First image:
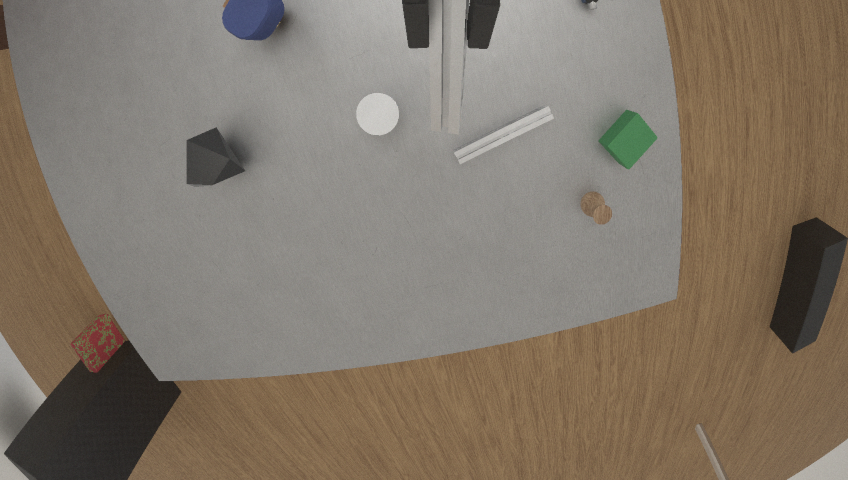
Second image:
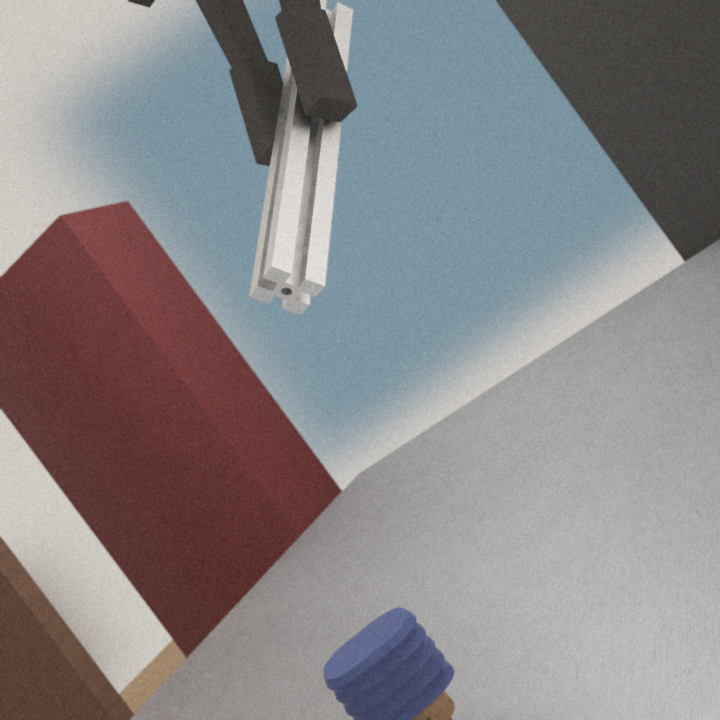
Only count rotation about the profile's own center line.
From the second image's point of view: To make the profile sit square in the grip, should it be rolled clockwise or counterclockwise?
clockwise

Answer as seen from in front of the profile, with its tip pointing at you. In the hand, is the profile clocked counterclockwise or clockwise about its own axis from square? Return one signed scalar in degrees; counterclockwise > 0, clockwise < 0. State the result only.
11

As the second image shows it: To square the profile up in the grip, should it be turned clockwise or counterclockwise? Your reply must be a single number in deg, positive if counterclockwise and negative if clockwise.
-11
